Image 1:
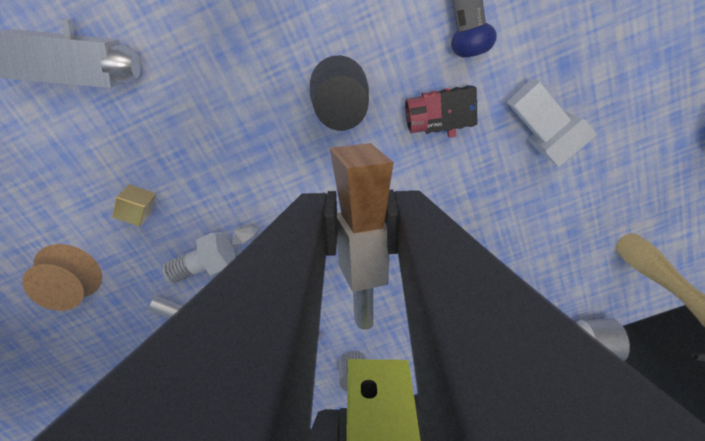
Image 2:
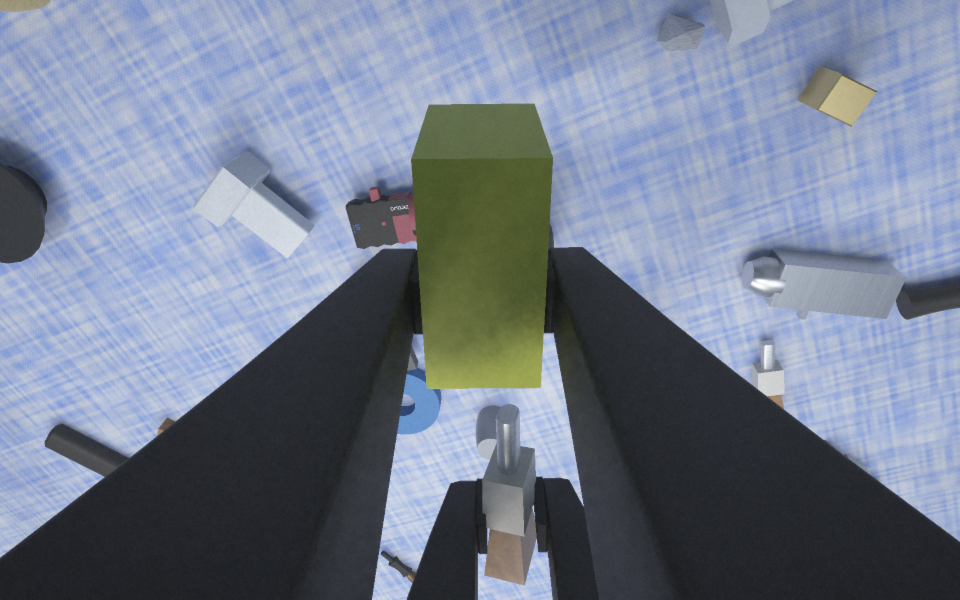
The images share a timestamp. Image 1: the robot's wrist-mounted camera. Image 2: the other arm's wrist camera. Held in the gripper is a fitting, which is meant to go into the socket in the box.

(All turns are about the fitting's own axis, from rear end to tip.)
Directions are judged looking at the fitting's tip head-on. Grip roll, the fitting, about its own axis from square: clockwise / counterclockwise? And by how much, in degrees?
17° clockwise
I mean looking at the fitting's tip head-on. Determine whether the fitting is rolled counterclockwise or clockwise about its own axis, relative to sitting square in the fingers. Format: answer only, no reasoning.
clockwise
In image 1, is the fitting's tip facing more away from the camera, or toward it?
away
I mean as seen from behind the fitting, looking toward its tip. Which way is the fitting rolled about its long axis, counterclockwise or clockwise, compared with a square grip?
counterclockwise
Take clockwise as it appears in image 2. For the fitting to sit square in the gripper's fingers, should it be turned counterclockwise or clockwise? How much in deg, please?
17° counterclockwise
